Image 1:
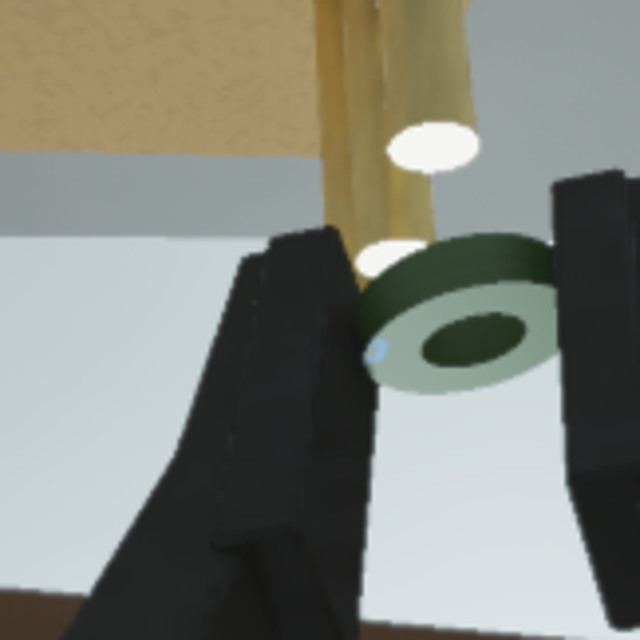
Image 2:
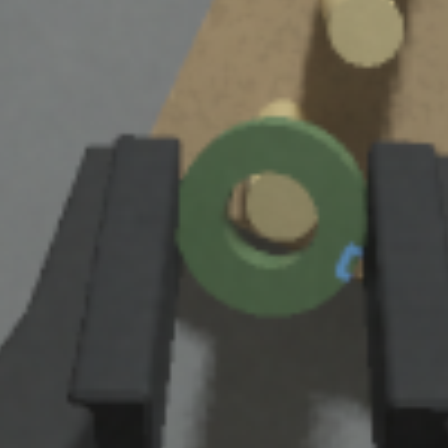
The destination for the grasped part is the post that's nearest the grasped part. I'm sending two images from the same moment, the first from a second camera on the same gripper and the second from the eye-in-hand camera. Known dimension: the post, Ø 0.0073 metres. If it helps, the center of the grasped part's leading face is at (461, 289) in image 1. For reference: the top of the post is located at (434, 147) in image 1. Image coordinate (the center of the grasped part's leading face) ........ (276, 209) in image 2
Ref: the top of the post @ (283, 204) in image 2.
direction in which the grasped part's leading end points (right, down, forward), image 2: [0.14, -0.05, 0.99]
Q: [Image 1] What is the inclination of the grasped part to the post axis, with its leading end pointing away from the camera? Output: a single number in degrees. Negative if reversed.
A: 2
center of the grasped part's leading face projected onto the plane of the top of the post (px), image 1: (448, 158)
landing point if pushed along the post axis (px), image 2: (277, 182)
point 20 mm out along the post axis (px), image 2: (283, 254)
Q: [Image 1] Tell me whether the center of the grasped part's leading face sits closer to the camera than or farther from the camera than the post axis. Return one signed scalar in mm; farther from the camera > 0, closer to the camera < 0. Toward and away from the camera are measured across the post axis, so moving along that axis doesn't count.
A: 2.0
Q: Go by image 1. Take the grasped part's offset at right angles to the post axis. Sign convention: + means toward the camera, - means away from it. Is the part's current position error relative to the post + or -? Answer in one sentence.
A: The error is -.
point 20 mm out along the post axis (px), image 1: (455, 374)
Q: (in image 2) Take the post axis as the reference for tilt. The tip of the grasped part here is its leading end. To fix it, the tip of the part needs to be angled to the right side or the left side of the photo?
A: It needs to be angled to the left side.
